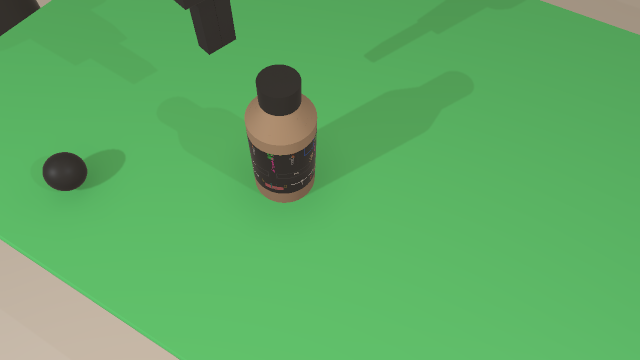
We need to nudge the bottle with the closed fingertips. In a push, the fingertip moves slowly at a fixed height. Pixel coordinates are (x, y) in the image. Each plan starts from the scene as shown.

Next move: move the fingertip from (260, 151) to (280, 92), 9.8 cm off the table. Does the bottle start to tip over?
Yes.

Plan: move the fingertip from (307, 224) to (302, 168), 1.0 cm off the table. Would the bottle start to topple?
No

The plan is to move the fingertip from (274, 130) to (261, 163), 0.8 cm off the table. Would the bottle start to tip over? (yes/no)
no
